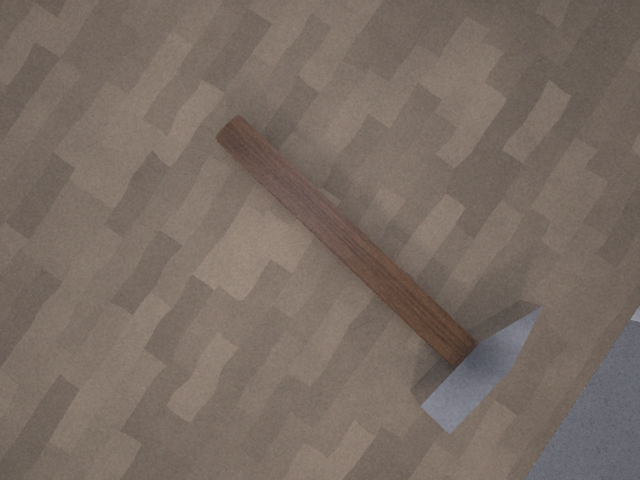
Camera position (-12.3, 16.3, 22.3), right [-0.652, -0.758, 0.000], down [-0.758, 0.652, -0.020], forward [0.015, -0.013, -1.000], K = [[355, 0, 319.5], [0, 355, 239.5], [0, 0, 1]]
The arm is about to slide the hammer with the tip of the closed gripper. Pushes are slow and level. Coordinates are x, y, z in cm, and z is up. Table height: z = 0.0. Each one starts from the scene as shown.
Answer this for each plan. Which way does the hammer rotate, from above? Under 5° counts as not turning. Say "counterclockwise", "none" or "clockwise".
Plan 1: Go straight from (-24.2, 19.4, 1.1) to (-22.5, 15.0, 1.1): none
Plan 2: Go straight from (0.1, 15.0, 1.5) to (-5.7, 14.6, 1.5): none
